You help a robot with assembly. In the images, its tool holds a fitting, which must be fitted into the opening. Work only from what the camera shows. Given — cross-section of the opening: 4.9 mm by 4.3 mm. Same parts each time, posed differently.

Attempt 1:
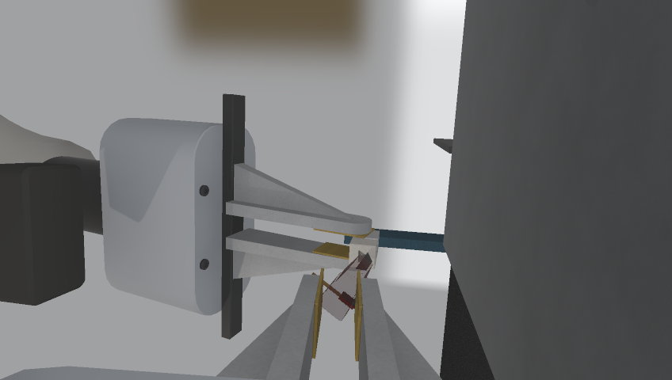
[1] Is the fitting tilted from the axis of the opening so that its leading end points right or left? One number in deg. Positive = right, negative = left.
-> +7.6
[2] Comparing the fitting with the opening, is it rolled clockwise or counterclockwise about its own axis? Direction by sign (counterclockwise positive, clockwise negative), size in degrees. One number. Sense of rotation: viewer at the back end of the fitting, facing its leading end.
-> -30.0
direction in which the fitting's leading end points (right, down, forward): [0.29, -0.14, 0.95]
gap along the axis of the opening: 0 mm

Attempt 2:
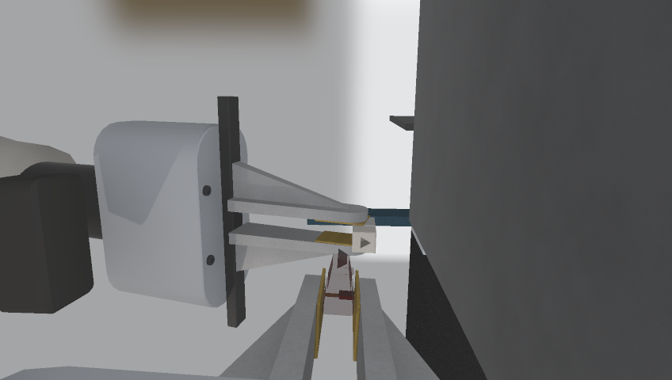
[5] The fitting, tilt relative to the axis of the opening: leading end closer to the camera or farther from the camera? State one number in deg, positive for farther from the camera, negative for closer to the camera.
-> +2.2
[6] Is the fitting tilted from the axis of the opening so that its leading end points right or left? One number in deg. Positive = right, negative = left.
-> -1.0
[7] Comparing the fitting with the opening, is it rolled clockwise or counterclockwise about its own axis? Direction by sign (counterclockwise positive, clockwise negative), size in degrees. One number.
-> -2.0
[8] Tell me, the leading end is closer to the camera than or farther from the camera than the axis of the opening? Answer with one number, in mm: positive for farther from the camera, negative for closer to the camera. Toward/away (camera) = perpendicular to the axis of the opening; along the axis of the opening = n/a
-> -1
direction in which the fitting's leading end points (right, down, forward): [0.03, -0.18, 0.98]
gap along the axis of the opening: 16 mm

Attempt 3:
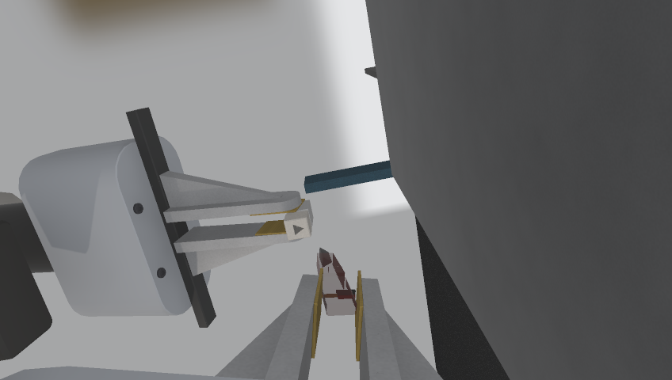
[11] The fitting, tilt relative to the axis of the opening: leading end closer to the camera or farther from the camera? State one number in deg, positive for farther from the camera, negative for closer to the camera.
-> +7.8
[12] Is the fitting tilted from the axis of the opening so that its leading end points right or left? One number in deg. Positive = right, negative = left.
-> -7.6
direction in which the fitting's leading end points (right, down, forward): [-0.16, -0.20, 0.97]
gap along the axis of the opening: 20 mm

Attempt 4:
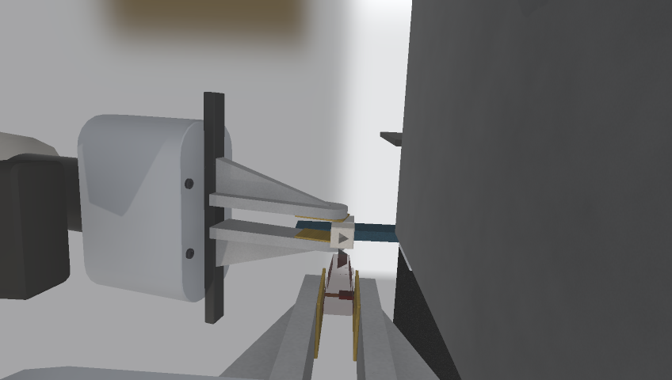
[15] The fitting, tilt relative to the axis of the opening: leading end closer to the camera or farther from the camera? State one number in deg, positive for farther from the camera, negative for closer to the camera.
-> 0.0
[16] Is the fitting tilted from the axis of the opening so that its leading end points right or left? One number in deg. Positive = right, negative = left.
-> 0.0
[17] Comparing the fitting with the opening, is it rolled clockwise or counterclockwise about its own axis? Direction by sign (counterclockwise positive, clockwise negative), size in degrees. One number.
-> 0.0
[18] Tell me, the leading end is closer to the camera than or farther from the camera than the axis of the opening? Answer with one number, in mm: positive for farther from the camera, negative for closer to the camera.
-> 0
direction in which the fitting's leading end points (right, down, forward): [0.03, -0.18, 0.98]
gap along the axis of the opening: 19 mm

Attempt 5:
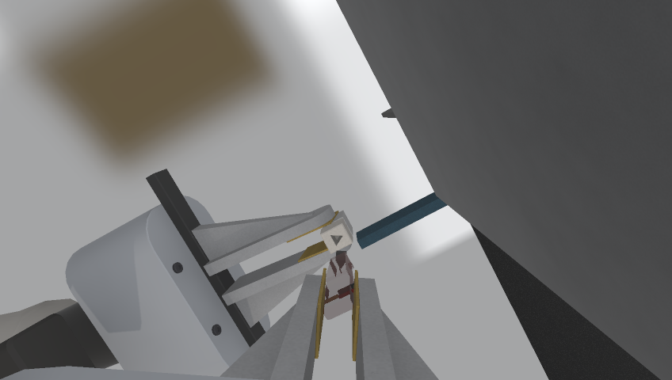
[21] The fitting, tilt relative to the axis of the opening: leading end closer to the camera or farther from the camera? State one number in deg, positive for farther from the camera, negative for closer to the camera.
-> 0.0
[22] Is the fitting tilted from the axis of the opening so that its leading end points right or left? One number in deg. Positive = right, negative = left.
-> 0.0
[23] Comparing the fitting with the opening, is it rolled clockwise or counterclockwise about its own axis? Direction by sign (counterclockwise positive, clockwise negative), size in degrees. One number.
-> -0.5
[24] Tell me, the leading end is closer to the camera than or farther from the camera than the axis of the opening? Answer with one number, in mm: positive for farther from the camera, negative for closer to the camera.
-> +4
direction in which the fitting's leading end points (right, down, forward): [0.03, -0.18, 0.98]
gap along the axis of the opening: 6 mm

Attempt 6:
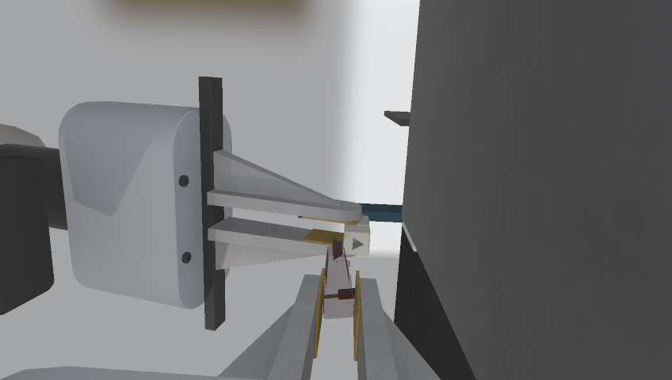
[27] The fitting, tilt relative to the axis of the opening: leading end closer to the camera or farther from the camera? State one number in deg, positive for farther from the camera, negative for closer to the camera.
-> -4.2
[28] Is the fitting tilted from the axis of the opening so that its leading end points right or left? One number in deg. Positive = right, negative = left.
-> -3.7
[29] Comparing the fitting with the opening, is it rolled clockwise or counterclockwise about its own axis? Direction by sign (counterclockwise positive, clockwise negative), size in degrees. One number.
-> +7.1
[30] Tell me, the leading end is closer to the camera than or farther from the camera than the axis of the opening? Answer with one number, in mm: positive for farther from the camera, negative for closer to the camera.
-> 0
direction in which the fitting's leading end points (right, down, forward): [-0.02, -0.30, 0.95]
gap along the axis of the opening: 0 mm

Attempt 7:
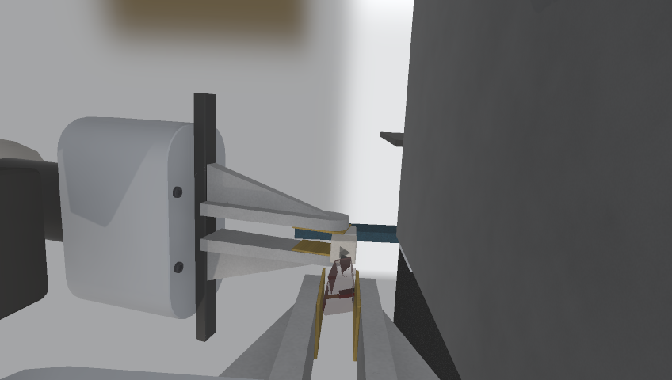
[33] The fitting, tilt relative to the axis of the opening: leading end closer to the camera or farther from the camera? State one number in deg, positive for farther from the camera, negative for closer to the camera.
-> +3.1
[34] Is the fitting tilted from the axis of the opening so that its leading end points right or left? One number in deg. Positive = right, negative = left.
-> +2.3
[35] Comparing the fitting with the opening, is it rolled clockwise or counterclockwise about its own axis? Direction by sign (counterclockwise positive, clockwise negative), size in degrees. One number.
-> +14.1
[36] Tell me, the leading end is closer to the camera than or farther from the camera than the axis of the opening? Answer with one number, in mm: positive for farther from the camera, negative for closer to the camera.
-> +1
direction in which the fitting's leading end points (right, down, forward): [0.07, -0.12, 0.99]
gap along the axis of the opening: 4 mm

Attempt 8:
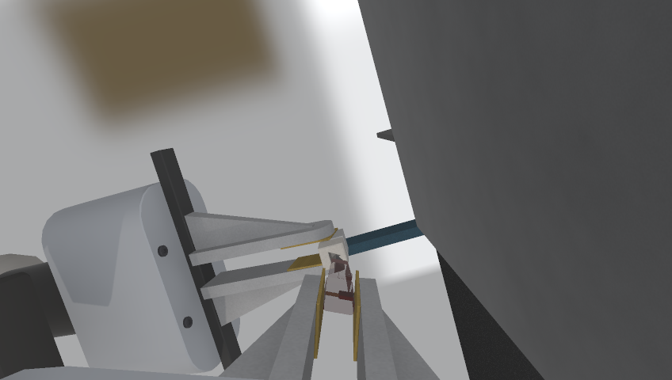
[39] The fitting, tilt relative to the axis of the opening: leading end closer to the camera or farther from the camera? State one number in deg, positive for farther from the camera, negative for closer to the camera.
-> +2.6
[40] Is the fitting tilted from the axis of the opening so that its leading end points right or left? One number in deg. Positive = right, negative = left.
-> -1.0
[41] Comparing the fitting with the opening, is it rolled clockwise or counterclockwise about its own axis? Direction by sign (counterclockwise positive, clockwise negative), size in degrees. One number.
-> -25.7
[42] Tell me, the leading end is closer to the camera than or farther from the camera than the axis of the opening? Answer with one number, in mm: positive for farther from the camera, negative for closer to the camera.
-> 0
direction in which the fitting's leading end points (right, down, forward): [0.00, -0.11, 0.99]
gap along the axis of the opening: 3 mm
